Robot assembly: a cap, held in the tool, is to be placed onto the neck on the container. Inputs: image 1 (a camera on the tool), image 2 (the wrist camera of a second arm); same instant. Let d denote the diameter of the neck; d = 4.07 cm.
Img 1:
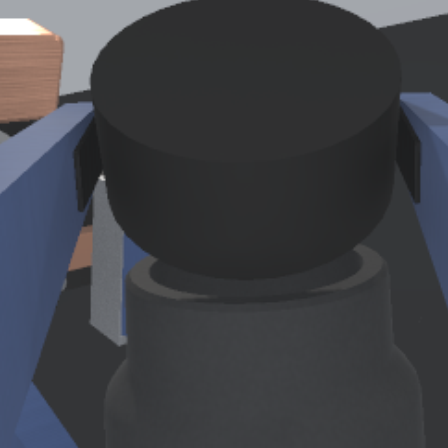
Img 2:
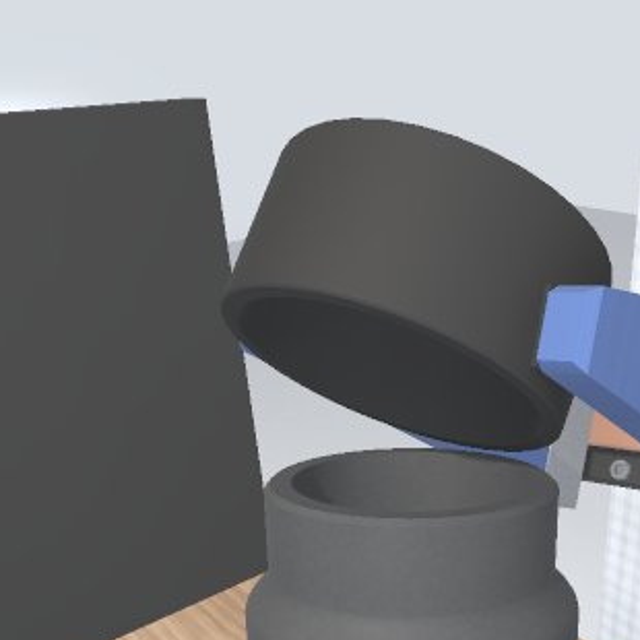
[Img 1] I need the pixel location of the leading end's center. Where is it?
(249, 169)
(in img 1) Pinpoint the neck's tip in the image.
(256, 262)
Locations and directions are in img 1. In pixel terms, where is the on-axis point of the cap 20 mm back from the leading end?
(245, 66)
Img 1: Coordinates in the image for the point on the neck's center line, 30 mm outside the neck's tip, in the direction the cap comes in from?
(246, 71)
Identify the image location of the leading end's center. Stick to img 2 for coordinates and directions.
(390, 381)
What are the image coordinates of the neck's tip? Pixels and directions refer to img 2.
(411, 477)
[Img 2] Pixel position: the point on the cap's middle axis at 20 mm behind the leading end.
(441, 245)
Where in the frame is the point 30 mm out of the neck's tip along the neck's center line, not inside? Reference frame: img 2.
(410, 250)
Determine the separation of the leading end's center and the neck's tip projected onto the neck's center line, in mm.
13.9 mm
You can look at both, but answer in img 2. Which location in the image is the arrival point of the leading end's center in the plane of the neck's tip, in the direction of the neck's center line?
(391, 484)
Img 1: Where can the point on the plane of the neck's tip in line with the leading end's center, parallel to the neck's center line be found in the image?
(254, 255)
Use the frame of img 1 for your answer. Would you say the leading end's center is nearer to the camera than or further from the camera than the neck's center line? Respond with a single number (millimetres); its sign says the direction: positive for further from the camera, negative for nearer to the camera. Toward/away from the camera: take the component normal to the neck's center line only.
+4.5
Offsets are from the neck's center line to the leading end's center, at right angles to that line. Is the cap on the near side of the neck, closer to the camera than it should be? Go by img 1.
No
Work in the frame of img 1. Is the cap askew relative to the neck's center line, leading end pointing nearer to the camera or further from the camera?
further
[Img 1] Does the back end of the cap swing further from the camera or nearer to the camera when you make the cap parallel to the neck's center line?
further
